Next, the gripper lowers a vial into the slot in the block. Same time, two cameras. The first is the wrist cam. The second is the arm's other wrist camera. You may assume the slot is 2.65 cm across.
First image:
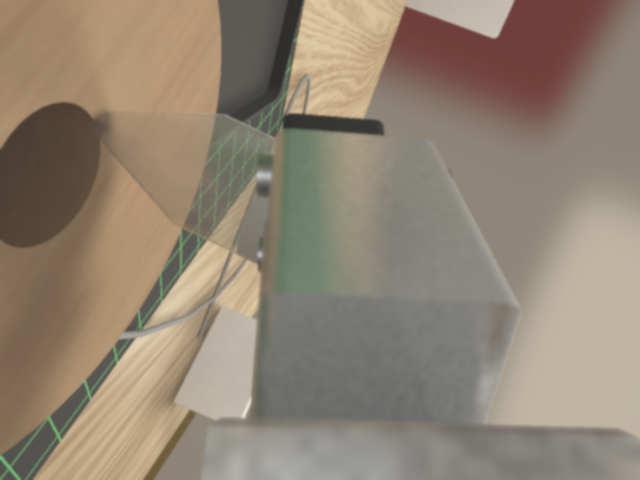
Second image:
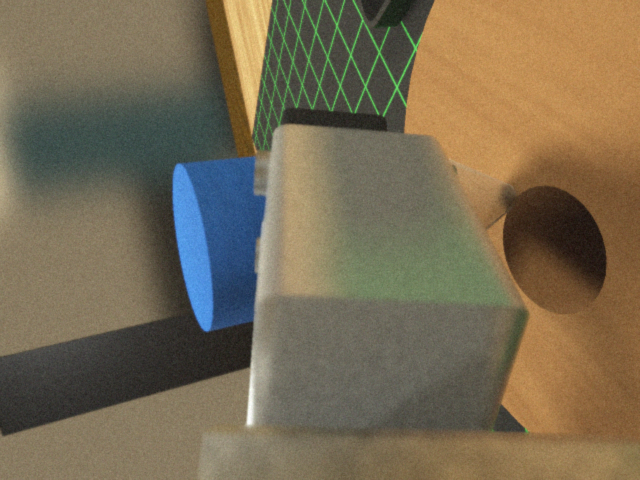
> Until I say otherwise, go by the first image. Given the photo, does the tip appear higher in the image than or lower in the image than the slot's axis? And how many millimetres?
Higher, 12.5 mm
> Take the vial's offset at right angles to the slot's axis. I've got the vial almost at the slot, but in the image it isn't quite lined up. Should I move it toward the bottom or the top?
bottom
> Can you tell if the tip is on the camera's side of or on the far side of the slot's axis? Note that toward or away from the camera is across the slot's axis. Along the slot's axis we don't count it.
Far side
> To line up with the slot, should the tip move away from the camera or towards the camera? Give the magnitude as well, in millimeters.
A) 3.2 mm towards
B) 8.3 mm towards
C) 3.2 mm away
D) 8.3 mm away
B
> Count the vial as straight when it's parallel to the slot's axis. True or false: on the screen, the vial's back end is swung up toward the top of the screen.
False
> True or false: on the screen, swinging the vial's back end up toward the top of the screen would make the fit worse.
False
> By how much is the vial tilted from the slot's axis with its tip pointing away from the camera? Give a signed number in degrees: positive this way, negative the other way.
-3
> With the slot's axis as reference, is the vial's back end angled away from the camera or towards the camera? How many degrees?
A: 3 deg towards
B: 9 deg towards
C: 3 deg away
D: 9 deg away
C
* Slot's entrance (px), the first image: [51, 176]
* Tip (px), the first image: [105, 124]
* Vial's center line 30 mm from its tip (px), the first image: [246, 192]
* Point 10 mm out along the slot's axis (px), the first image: [103, 198]
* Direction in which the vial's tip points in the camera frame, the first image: [-0.90, -0.43, 0.01]
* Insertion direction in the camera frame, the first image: [-0.93, -0.37, 0.07]
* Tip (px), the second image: [506, 196]
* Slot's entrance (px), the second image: [548, 250]
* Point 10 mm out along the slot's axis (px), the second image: [509, 260]
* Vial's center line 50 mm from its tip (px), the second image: [296, 231]
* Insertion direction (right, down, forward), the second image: [0.93, -0.19, 0.33]
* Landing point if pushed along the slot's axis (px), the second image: [508, 196]
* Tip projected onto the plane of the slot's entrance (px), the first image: [103, 123]
